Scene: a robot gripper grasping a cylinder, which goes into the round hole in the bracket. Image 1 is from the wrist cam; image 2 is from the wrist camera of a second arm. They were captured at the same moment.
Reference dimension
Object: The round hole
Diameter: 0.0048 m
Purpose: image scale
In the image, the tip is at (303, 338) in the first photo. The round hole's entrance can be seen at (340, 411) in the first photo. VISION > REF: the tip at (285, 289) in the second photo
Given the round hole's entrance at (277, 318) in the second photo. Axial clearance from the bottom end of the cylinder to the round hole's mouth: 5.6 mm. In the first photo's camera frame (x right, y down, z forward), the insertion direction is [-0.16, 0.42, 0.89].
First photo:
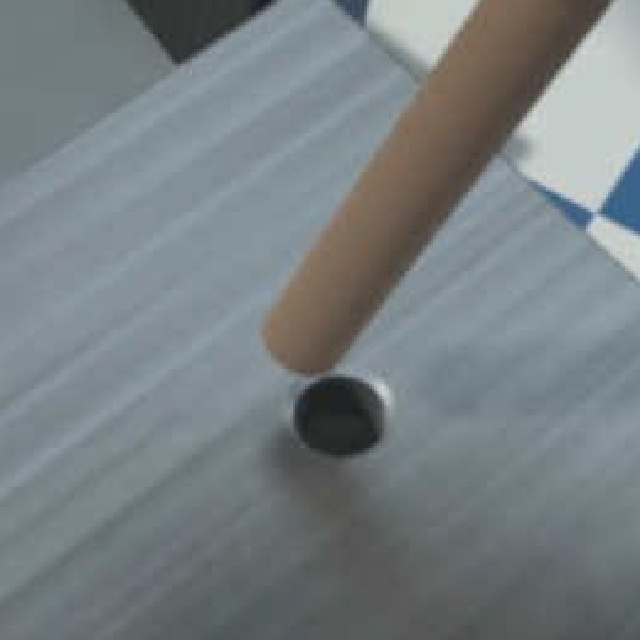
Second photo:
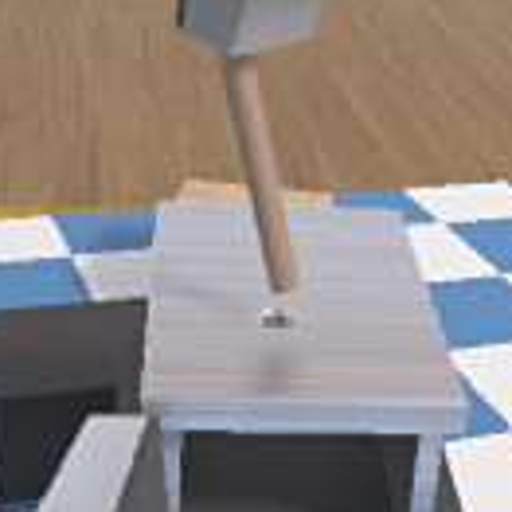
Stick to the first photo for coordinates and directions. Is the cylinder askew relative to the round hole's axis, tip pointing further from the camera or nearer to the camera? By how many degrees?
nearer, 2°
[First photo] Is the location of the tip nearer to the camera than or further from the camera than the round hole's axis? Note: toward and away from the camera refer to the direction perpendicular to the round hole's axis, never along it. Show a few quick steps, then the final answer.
The first photo: tip at (303, 338), round hole at (340, 411)
The second photo: tip at (285, 289), round hole at (277, 318)
Let g be the gap along the axis, d the offset away from the first photo's camera, and s the offset to the right in the first photo
s ≈ -2.0 mm
In the first photo it looks 3.5 mm out along the axis: 0.47 g + 0.88 d + 0.02 s = 3.5
In the second photo it looks 4.1 mm out along the axis: 0.89 g - 0.35 d + 0.29 s = 4.1
Solving: g = 5.7 mm, d = 1.0 mm
Final answer: further
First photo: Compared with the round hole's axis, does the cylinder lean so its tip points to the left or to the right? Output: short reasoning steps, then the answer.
Tip at (303, 338)
20 mm back along its center line: (470, 104)
If it were straight, that would be at (310, 88)
The difference has a component of 162.1 px to the right
At about 24.7 px/mm, that's 162.1 / 24.7 = 6.6 mm
Its rear end leans asin(6.6 / 20) = 19° that way, so its tip points to the left
Final answer: left
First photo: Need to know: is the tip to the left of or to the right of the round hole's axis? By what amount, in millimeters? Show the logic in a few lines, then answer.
Tip at (303, 338), round hole at (340, 411)
Gap along the axis ≈ 5.6 mm
Pushed straight in, it lands at (301, 393)
Its miss has a component of 39.5 px to the left
Scale that way ≈ 19.82 px/mm
Offset = 39.5 / 19.82 = 2.0 mm
Final answer: left, 2.0 mm
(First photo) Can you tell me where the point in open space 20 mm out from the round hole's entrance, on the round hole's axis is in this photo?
(354, 190)
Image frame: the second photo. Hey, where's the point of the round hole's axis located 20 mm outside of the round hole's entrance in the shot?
(286, 184)
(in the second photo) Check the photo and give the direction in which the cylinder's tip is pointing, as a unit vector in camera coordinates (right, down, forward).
[0.19, 0.95, 0.25]
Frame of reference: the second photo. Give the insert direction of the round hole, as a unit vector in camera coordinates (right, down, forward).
[-0.09, 0.90, 0.42]
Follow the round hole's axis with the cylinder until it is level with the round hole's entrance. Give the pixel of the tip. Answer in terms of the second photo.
(283, 325)
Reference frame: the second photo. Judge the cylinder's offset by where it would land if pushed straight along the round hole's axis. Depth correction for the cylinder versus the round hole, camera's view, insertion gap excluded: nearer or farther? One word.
farther
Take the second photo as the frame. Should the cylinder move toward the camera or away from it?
away
